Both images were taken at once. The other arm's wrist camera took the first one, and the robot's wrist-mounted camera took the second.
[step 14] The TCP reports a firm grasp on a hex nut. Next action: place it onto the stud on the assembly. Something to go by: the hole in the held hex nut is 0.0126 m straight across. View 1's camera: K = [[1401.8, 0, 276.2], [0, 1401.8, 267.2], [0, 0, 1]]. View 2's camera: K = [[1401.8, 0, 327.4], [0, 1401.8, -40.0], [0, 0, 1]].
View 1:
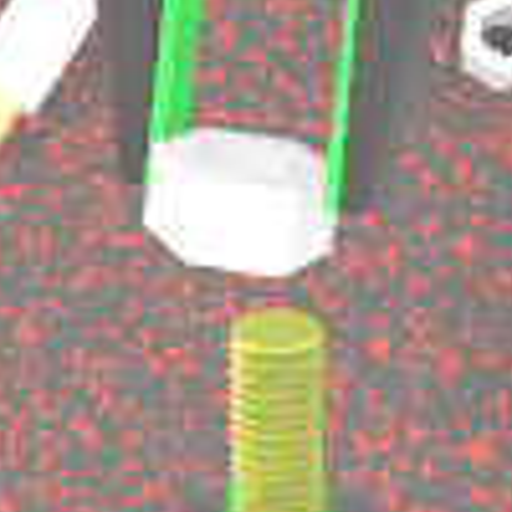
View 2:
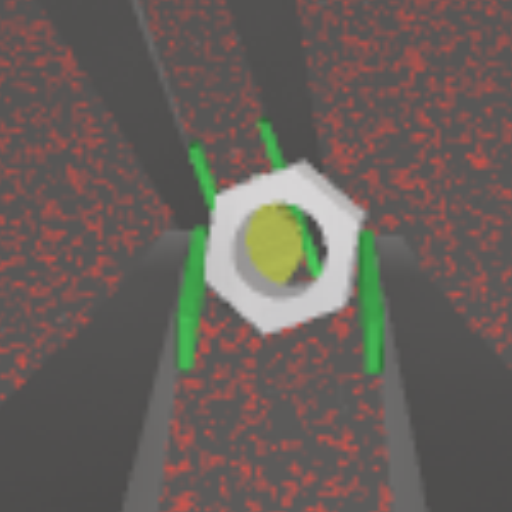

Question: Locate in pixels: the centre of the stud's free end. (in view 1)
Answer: (276, 328)
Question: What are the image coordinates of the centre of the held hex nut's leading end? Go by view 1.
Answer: (236, 240)
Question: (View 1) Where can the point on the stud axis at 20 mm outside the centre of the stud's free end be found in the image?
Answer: (276, 172)
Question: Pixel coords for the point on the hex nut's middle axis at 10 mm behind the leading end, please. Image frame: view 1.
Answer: (249, 160)
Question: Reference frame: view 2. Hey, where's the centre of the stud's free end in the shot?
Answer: (261, 249)
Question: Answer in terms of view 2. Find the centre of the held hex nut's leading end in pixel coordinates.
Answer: (291, 239)
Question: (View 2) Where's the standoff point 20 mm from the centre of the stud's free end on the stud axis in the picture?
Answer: (259, 261)
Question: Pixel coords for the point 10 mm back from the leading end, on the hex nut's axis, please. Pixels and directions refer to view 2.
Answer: (279, 250)
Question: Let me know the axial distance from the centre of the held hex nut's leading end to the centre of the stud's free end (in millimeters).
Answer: 11.8 mm
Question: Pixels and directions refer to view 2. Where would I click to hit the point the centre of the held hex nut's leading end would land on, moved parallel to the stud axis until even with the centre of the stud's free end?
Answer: (290, 233)
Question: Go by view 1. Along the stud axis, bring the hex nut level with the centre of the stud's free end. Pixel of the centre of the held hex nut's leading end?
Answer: (237, 330)
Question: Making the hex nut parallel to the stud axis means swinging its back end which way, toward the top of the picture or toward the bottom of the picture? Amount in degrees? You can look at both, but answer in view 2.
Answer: up, 4 degrees
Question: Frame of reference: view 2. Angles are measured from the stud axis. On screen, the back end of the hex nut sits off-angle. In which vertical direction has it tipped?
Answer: Down
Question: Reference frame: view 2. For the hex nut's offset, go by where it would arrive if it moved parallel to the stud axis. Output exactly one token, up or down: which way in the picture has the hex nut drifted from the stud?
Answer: up
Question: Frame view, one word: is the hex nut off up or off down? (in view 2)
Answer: up
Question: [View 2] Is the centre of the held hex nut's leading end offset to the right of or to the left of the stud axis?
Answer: right
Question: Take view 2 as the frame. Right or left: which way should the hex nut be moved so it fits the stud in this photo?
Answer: left
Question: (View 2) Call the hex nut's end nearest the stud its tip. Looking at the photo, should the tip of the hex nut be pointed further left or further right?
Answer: It should be pointed further left.
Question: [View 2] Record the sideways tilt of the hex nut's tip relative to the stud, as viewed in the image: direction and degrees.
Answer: Right, 9°
